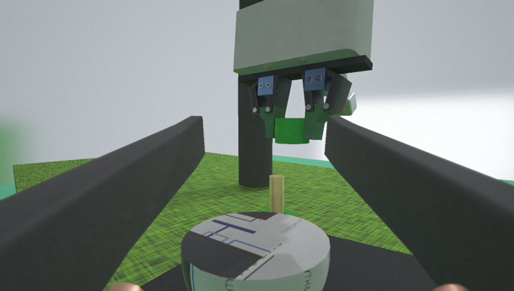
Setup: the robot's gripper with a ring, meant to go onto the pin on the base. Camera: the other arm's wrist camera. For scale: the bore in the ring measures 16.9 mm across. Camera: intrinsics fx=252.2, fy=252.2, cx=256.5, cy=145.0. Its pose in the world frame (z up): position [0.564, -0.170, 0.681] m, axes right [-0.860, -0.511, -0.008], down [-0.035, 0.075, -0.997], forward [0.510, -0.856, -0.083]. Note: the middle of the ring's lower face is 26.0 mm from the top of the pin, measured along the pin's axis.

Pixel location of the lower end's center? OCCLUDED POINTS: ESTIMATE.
(292, 142)
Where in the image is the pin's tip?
(276, 176)
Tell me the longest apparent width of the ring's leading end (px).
34
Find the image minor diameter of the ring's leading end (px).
3
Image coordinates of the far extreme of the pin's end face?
(276, 174)
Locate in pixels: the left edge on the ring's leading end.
(275, 142)
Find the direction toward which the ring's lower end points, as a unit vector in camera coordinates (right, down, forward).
[0.00, 1.00, 0.09]
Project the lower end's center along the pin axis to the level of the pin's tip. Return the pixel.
(291, 171)
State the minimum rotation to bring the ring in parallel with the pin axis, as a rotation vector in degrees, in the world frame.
[0, 0, 0]
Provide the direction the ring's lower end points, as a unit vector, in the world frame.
[0.01, 0.00, -1.00]
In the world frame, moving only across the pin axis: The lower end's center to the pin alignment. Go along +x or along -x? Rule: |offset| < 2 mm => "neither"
+x
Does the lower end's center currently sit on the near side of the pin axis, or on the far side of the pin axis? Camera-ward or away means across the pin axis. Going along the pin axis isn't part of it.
Far side
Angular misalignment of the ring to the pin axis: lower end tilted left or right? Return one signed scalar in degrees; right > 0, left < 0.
0
